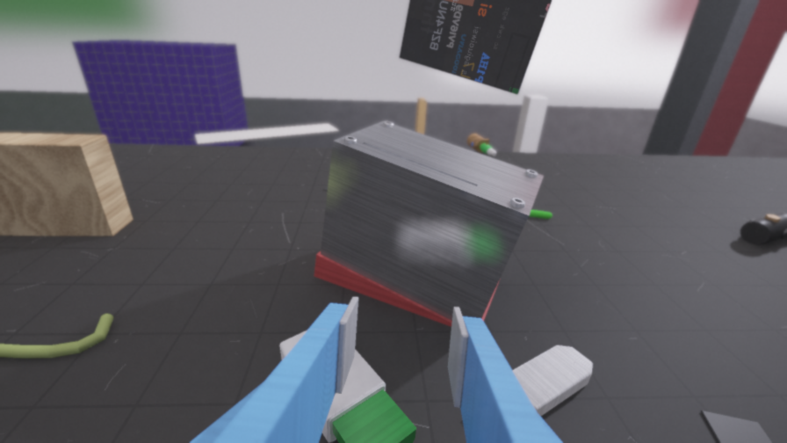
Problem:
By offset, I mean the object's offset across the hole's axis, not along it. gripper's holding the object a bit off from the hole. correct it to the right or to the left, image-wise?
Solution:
to the left

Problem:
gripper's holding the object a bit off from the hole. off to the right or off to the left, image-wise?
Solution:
to the right

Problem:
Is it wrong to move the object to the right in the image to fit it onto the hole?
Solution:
Yes

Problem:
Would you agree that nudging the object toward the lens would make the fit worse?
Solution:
No

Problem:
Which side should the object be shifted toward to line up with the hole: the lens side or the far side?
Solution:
the lens side

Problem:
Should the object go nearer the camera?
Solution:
Yes
